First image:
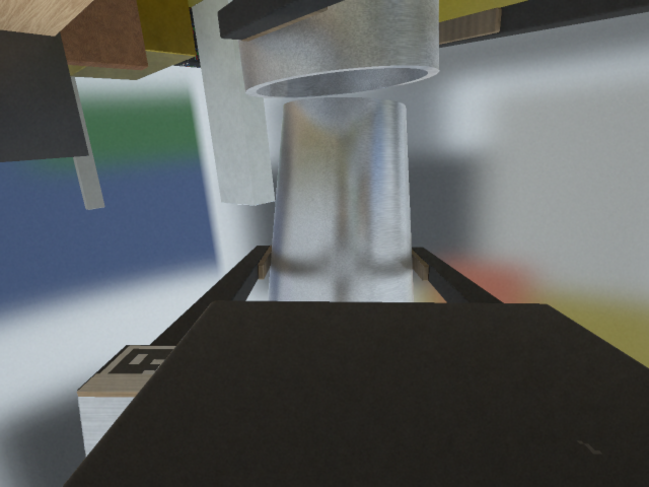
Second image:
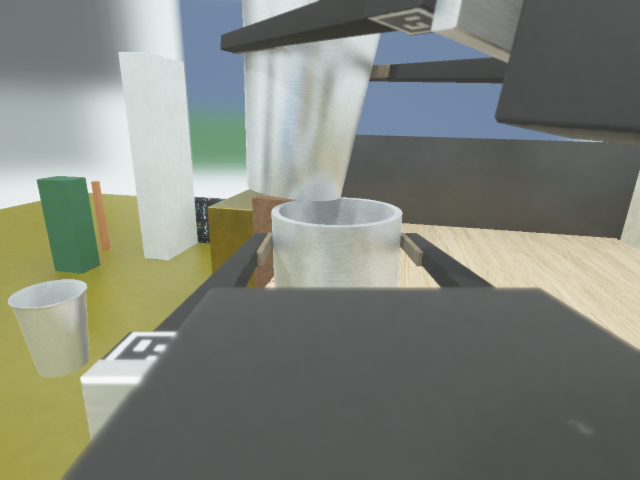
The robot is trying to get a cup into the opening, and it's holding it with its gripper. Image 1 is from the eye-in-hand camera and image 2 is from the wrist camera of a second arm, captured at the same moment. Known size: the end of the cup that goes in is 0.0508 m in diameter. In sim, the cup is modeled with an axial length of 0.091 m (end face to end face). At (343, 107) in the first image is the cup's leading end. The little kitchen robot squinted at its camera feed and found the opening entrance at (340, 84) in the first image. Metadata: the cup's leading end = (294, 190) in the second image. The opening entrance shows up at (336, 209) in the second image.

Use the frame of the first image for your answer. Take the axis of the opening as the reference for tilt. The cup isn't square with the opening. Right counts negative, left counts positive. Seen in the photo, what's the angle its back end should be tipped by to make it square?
-5.9°
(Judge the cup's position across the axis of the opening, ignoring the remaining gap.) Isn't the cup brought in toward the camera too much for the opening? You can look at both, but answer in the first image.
No
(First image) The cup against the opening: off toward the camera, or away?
away
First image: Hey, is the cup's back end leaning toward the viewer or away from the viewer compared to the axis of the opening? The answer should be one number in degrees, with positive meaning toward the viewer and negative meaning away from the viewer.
4.3
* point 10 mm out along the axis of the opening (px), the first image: (343, 116)
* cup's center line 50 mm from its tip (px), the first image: (341, 225)
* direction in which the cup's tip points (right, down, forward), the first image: [0.01, -0.98, -0.21]
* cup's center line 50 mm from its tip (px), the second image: (305, 92)
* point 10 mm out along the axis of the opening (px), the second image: (336, 189)
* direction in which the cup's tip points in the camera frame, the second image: [-0.13, 0.95, 0.29]
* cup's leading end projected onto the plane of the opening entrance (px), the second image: (294, 199)
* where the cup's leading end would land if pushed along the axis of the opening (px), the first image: (342, 94)
